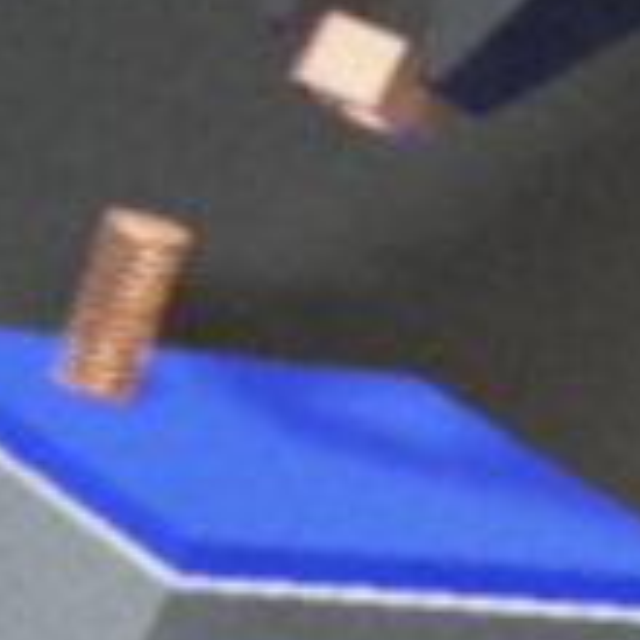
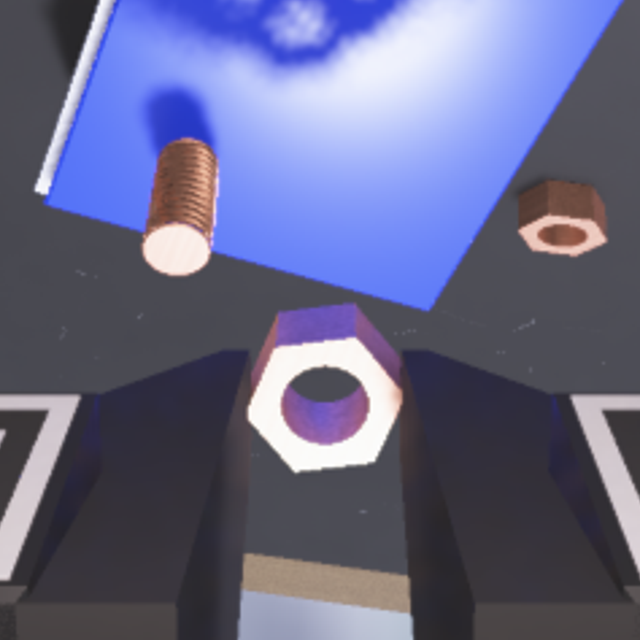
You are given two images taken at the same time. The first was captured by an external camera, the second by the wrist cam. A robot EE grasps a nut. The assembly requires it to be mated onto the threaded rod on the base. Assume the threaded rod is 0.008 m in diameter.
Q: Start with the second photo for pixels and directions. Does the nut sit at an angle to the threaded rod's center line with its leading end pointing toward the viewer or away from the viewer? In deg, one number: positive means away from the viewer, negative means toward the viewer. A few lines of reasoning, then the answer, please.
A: If it were straight, the nut would be seen about 49° from end-on
It's seen about 31° from end-on
Its tail end leans 49 - 31 = 18° toward the viewer, so its leading end points away from the viewer
=> +18
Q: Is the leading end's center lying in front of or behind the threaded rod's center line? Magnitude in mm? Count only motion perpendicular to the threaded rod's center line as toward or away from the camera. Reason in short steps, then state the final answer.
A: The second photo: leading end at x=325, y=365, threaded rod at x=176, y=250
The first photo: leading end at x=357, y=113, threaded rod at x=147, y=225
Let g be the gap along the axis, d the offset away from the second photo's camera, and s the offset to the right in the second photo
s ≈ 16.1 mm
In the second photo it looks 9.4 mm out along the axis: 0.69 g + 0.72 d - 0.07 s = 9.4
In the first photo it looks 15.0 mm out along the axis: 0.98 g - 0.17 d - 0.12 s = 15.0
Solving: g = 17.0 mm, d = -1.7 mm
=> 1.7 mm in front
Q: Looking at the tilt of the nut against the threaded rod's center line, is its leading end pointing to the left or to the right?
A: right
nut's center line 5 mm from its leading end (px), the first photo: x=382, y=64
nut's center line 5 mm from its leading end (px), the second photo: x=325, y=394
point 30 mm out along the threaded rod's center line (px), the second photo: x=144, y=490
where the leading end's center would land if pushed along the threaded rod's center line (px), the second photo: x=320, y=243
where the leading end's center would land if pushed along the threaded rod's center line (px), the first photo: x=294, y=288
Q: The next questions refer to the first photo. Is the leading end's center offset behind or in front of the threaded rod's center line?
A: in front
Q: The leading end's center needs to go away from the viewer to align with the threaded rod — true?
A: yes
